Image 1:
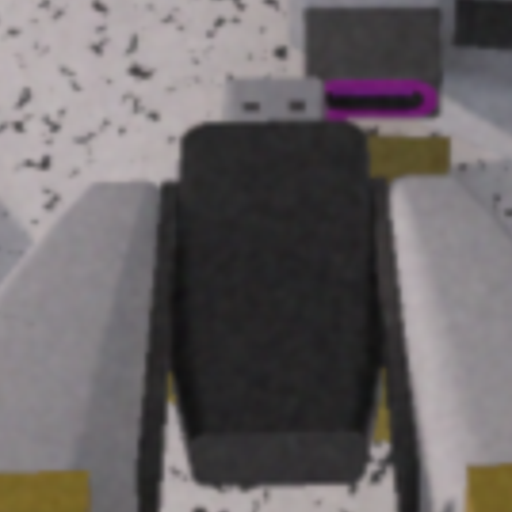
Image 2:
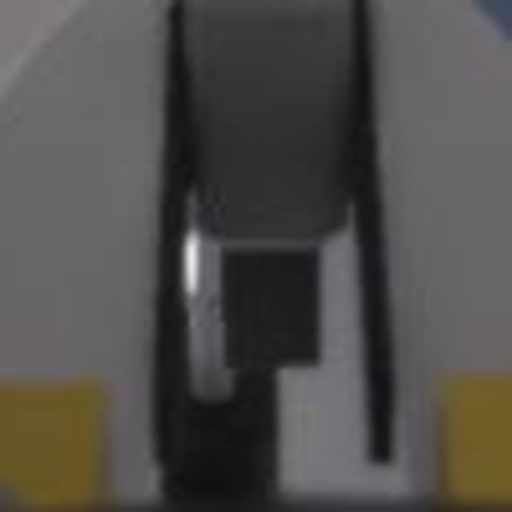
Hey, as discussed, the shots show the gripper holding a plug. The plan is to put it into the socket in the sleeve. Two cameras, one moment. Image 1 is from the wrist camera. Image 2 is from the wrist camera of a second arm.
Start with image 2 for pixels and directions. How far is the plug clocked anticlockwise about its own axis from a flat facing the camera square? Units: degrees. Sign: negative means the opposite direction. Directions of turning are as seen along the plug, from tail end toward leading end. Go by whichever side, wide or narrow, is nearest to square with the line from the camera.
1
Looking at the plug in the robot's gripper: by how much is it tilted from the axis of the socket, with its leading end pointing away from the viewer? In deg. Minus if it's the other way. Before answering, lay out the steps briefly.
Leading end at [210, 264]
10 mm back along its center line: [213, 409]
If it were straight, that would be at [213, 406]
The difference has a component of 3.1 px toward the viewer
At about 9.87 px/mm, that's 3.1 / 9.87 = 0.3 mm
Its tail end leans asin(0.3 / 10) = 2° that way, so its leading end points away from the viewer
=> 2
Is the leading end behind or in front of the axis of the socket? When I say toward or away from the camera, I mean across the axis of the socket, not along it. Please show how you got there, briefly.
Image 2: leading end at [210, 264], socket at [272, 314]
Image 1: leading end at [273, 86], socket at [373, 99]
Let g be the gap along the axis, d the offset away from image 2's camera, and s the offset to the right in image 2
s ≈ -3.6 mm
In image 2 it looks -3.0 mm out along the axis: 0.83 g - 0.55 d - 0.01 s = -3.0
In image 1 it looks -8.0 mm across the axis (right is positive): -1.0 d - 0.04 s = -8.0
Solving: g = 1.7 mm, d = 8.1 mm
=> behind
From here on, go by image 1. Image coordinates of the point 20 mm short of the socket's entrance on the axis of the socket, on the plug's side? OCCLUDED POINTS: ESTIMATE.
[378, 300]
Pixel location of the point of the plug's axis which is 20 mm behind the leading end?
[276, 290]
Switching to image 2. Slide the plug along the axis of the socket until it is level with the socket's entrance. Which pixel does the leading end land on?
[210, 238]
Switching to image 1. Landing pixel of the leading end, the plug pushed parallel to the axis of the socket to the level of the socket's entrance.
[274, 69]
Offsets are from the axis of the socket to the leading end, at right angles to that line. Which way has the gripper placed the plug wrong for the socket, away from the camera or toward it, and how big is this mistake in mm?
Toward the camera, 3.6 mm.
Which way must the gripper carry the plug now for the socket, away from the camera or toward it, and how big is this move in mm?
Away from the camera, 3.6 mm.
